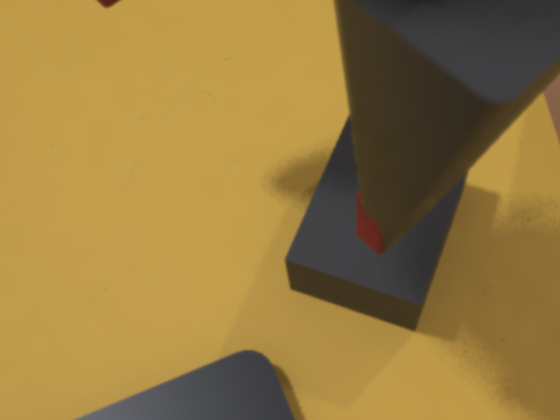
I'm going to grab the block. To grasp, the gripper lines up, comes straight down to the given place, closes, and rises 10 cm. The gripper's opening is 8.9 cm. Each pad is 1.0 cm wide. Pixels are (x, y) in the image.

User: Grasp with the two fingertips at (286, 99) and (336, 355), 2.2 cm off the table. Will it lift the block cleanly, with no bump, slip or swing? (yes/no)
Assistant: no
